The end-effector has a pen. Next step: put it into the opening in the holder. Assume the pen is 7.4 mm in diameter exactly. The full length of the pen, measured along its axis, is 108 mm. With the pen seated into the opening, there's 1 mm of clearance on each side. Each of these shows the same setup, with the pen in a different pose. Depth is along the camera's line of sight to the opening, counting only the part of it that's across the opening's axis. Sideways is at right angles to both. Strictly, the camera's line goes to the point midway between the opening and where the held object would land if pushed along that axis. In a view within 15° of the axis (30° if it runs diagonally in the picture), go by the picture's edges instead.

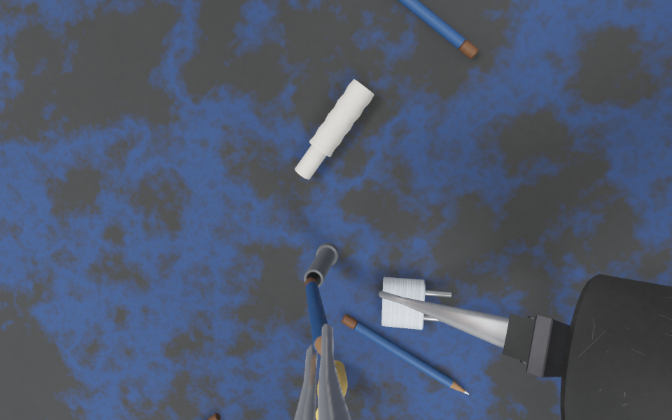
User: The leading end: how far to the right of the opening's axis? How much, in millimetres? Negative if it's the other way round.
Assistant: -0.2

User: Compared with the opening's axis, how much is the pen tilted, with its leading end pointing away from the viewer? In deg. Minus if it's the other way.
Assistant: 15
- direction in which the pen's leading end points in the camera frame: [-0.10, -0.04, 0.99]

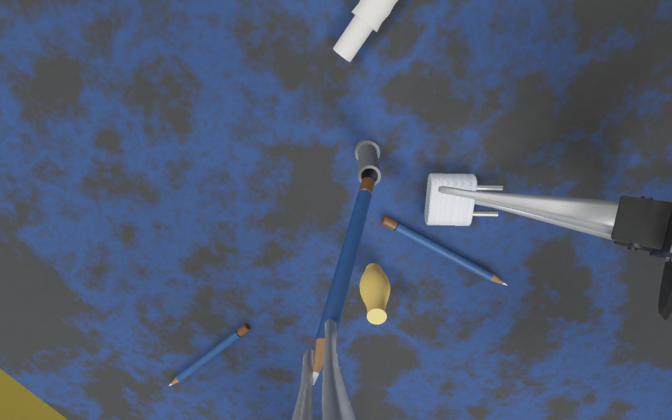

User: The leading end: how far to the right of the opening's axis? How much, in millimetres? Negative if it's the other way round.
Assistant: -0.7

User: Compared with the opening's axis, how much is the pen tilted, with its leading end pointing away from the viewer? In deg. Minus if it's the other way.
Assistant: -21
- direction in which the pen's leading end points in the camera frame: [0.25, -0.70, 0.67]

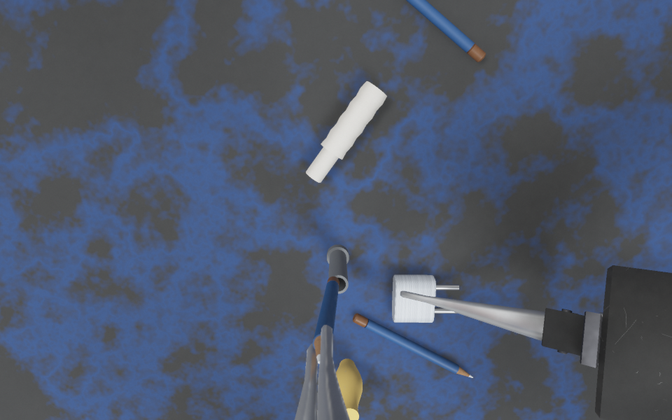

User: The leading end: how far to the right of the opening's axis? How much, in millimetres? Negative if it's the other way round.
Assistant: -3.0

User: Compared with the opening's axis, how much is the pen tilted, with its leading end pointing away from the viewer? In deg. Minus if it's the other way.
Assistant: 10
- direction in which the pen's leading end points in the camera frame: [0.05, -0.05, 1.00]

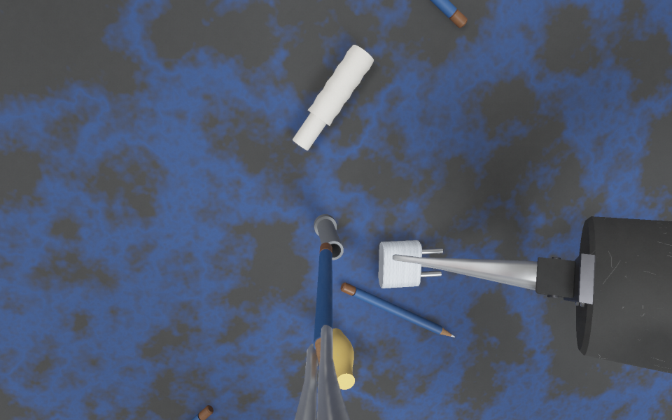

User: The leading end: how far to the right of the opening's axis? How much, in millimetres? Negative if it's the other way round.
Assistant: -3.8
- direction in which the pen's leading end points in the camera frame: [0.00, -0.29, 0.96]
